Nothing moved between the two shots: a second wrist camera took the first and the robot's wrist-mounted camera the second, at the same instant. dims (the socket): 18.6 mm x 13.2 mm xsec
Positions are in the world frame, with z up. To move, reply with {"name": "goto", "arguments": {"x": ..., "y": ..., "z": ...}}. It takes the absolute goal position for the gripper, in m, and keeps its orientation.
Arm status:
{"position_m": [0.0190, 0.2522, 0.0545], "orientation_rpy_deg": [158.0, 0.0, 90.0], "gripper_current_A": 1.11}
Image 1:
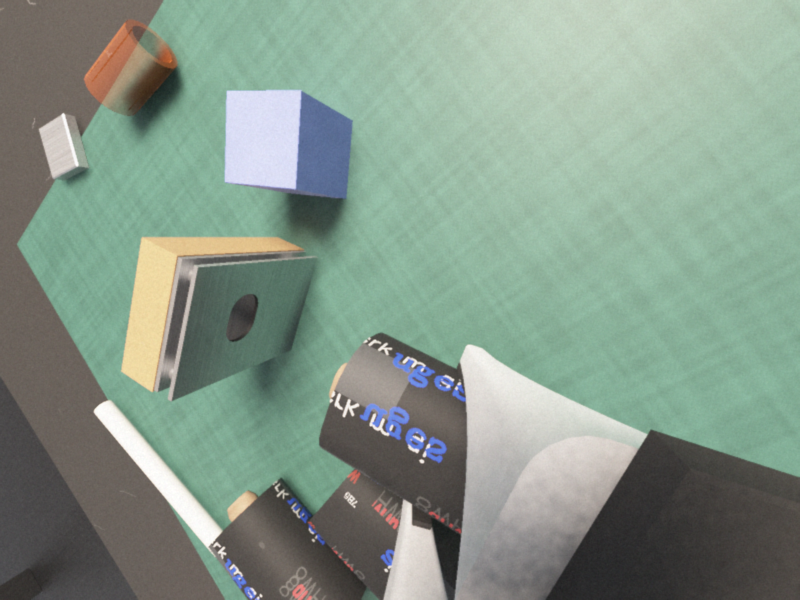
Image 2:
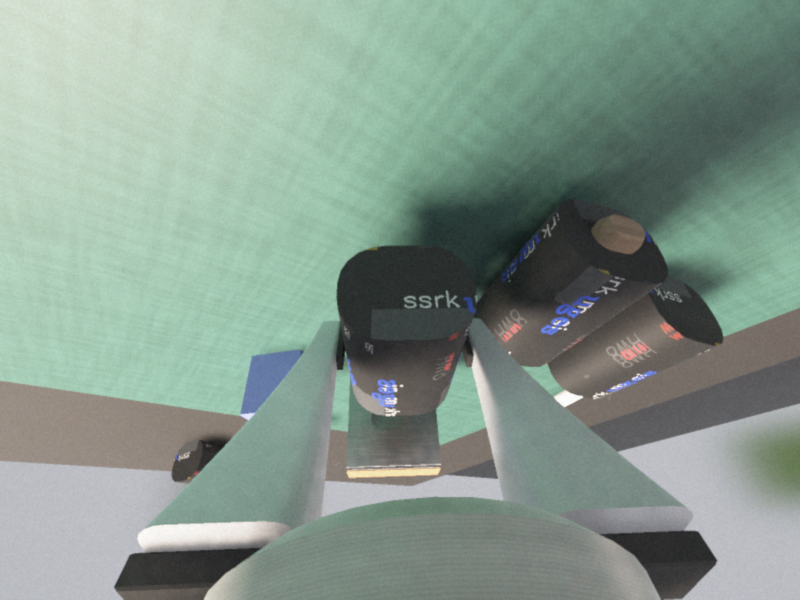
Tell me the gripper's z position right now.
0.0545 m

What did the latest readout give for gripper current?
1.11 A
